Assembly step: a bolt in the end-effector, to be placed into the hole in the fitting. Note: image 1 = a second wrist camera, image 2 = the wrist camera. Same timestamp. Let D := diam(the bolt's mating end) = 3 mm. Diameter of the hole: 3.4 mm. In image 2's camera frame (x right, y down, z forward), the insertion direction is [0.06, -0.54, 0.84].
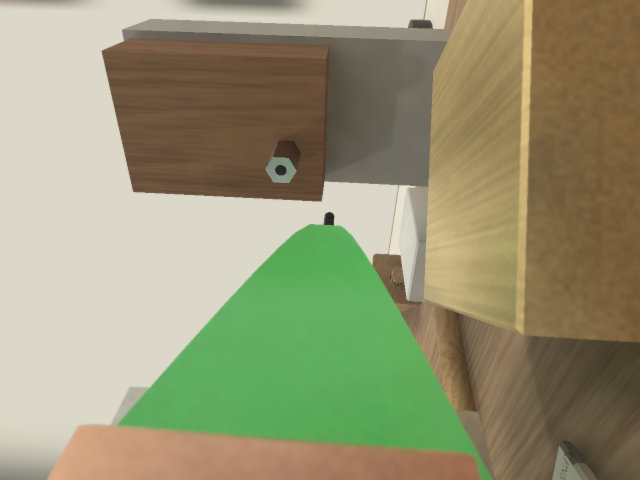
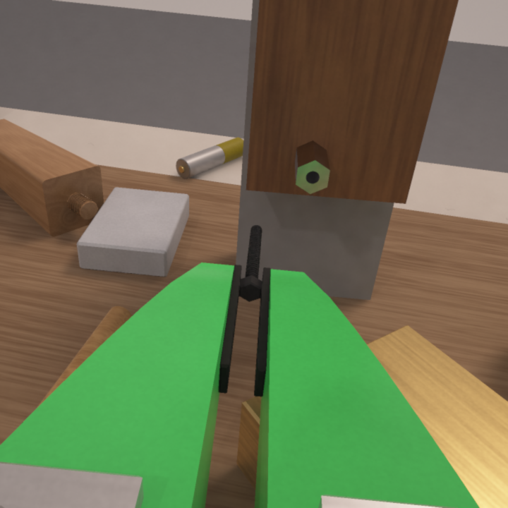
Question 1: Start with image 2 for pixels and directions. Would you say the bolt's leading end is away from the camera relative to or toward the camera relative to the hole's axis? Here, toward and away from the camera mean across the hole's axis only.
away
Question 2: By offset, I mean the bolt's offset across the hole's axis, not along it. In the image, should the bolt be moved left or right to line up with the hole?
Right
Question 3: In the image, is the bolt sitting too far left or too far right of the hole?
Left
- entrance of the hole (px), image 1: (280, 170)
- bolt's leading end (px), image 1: (329, 216)
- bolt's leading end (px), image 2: (256, 229)
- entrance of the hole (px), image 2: (312, 177)
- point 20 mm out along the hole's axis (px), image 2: (316, 217)
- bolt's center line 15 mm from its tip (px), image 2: (253, 262)
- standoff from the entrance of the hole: 0.003 m
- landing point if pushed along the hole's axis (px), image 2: (256, 224)
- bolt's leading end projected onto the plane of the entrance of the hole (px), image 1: (329, 211)
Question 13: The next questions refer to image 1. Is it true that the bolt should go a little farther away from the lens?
No
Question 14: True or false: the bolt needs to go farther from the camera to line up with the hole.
False
